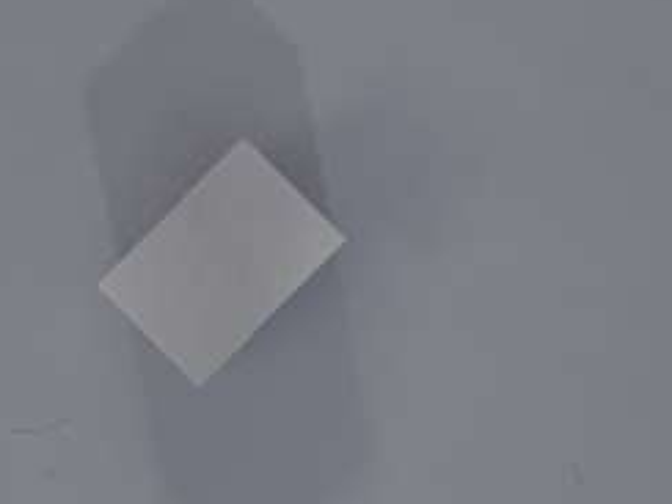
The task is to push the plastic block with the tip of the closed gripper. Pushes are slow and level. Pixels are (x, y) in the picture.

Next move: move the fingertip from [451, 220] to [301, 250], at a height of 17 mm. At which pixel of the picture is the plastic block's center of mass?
[225, 264]

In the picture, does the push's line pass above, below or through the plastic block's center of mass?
Through it

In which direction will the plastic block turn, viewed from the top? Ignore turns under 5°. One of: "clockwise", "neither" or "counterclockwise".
neither
